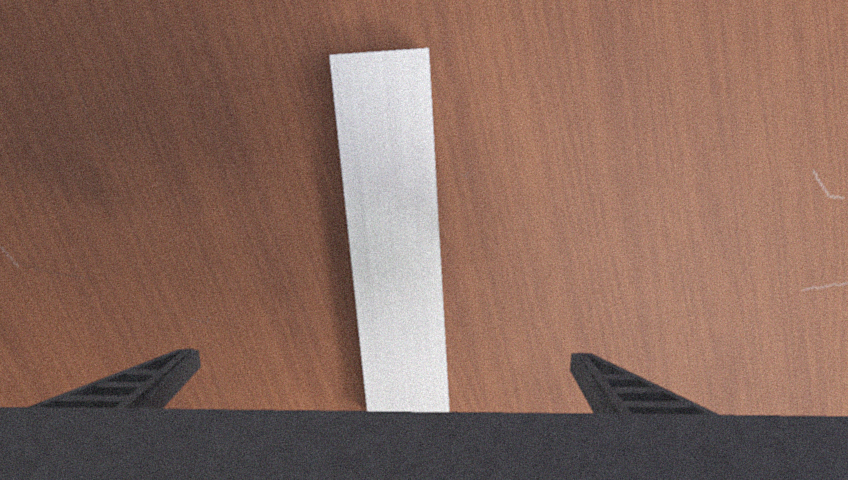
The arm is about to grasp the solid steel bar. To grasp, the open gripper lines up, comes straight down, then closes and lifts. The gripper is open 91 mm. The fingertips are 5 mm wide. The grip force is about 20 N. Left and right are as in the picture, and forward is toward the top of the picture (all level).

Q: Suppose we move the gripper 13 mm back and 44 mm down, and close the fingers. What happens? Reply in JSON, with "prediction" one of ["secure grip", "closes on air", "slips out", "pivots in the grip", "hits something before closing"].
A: {"prediction": "secure grip"}

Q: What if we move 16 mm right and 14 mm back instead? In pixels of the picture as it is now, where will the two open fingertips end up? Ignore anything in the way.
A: (269, 407) and (628, 411)
